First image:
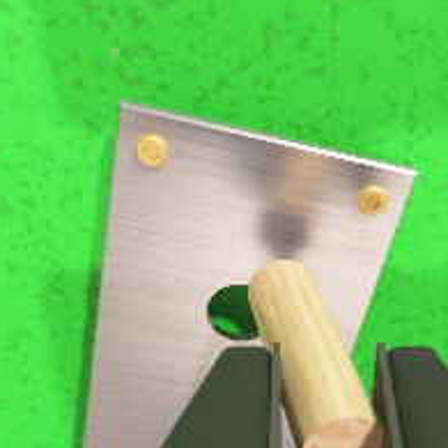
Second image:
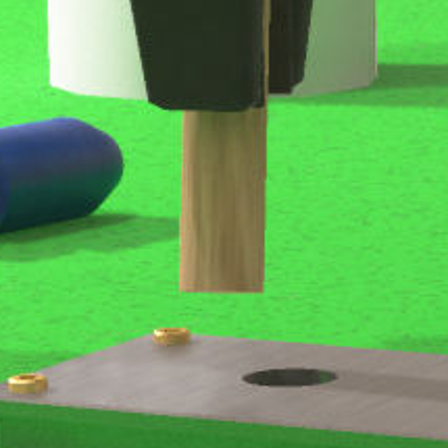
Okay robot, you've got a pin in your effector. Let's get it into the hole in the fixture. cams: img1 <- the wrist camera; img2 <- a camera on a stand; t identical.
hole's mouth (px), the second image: x=289, y=377
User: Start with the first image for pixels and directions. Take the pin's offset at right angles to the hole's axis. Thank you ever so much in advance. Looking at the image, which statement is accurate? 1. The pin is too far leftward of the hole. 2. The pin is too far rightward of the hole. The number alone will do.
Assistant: 2
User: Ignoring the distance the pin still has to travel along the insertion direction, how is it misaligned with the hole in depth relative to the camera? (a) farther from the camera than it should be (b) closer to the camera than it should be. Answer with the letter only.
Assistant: b
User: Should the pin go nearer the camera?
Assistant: No
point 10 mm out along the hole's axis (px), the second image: x=288, y=296
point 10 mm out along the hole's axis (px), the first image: x=237, y=348
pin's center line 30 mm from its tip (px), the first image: x=329, y=414
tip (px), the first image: x=281, y=289
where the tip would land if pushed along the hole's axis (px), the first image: x=281, y=259
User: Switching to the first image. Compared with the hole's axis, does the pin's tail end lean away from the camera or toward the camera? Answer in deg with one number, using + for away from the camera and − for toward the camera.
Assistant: -2
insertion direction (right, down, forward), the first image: [0.00, -0.61, 0.79]
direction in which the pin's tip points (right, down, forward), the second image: [-0.02, 1.00, -0.04]
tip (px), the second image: x=221, y=291
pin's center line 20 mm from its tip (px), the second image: x=224, y=129
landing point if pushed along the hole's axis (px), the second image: x=223, y=364
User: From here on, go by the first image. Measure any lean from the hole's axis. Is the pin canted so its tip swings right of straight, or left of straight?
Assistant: Left
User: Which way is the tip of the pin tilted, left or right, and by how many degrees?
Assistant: Left, 12 degrees
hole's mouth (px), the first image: x=240, y=313
